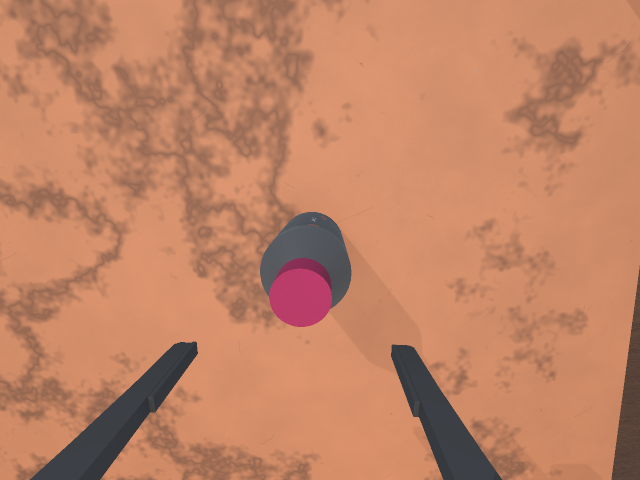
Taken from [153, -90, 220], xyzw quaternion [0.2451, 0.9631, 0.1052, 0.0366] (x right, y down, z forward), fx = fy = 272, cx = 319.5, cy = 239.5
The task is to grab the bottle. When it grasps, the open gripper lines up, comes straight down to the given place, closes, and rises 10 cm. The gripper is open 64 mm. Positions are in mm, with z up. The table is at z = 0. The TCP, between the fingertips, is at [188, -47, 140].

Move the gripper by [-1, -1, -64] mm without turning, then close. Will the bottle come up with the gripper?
Yes

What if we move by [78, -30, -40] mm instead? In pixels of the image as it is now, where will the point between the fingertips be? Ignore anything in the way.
[134, 317]
